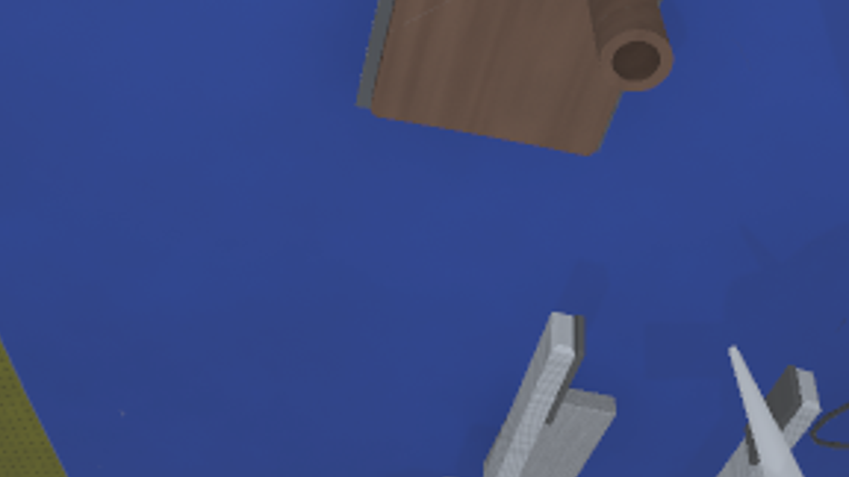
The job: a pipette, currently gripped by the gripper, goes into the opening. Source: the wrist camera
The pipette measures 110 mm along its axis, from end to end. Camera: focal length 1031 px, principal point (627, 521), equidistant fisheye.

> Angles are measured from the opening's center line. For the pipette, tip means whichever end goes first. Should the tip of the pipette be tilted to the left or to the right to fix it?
The tip should be tilted to the right.

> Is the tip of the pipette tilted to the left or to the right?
The tip is tilted to the left.

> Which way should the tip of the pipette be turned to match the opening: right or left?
Right

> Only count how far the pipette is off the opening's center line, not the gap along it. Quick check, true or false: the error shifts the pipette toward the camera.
False

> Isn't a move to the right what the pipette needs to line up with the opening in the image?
No
